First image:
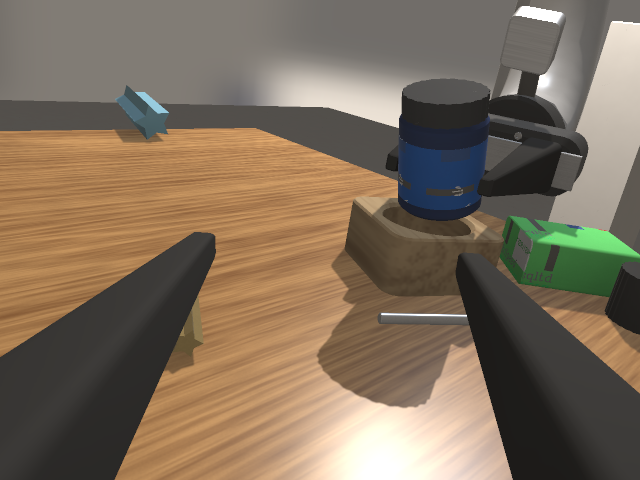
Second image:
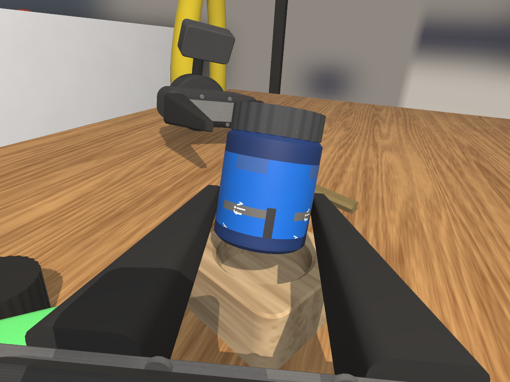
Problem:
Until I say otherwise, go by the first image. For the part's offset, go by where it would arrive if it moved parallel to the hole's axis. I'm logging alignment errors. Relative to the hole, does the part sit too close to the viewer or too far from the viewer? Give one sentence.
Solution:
It sits too far from the viewer.
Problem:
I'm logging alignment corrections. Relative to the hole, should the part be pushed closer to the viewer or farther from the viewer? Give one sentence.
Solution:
It should be pushed closer to the viewer.
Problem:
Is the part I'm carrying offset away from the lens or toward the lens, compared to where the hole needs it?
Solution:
It's offset away from the lens.
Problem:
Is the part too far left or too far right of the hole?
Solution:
right
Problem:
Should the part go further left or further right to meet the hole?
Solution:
left
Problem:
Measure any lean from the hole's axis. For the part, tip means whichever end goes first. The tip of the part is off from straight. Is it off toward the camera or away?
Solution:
away
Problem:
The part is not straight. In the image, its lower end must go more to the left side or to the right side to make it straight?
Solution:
left
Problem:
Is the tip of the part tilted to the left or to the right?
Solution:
The tip is tilted to the right.
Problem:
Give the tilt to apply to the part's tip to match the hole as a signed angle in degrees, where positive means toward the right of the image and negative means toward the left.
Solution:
-9°
